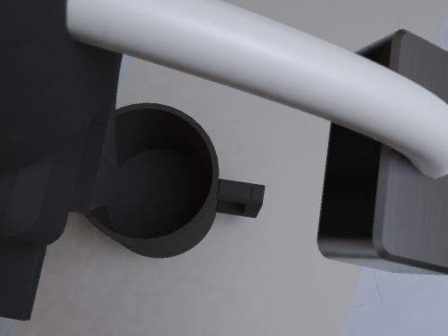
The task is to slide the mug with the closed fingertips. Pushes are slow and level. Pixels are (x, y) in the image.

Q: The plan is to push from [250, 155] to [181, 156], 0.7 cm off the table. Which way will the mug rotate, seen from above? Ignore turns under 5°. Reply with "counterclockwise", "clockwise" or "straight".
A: counterclockwise
